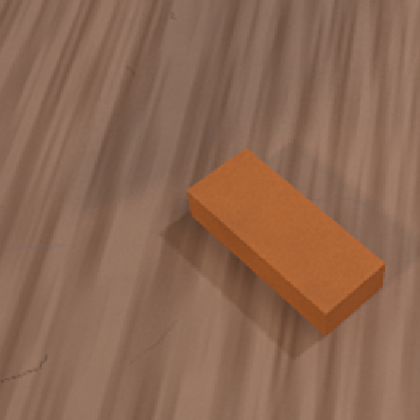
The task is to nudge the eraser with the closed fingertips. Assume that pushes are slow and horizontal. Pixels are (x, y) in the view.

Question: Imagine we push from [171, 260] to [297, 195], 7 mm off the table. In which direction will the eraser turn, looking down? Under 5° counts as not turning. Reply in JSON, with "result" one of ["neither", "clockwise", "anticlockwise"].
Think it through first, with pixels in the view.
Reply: In the view, it goes mostly right.
The center of mass is at [284, 238].
The push's line passes above the center of mass.
Pushing right, above the center of mass, turns it clockwise.
Answer: {"result": "clockwise"}
